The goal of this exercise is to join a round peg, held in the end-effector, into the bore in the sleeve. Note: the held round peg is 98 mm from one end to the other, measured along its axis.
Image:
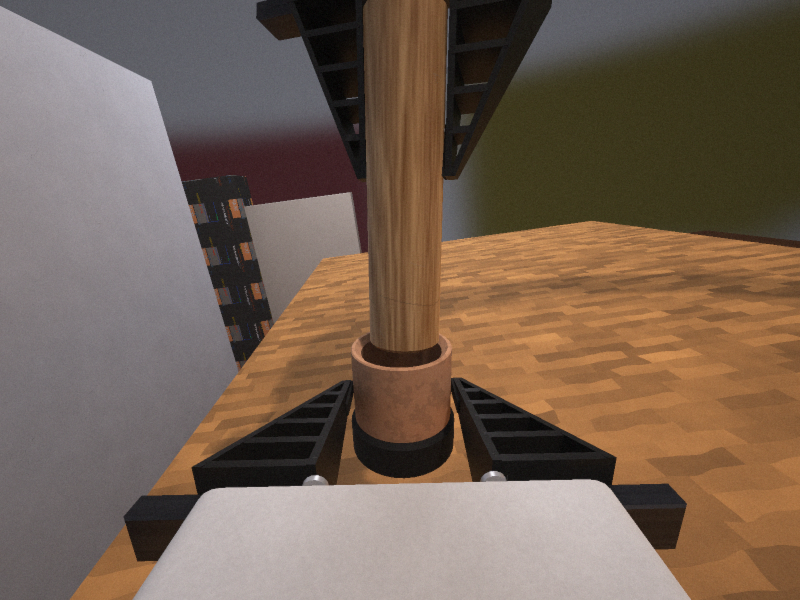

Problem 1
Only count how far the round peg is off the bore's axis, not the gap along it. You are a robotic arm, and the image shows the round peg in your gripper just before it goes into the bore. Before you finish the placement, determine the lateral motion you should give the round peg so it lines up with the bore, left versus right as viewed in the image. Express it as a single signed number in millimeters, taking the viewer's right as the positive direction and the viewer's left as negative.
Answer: -1 mm

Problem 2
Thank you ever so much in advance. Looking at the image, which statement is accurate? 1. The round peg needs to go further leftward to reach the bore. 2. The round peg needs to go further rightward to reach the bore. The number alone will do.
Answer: 1

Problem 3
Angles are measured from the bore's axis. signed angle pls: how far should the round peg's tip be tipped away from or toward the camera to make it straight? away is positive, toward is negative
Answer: +4°

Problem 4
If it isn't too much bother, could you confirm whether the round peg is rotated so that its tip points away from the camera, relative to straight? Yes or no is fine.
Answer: No
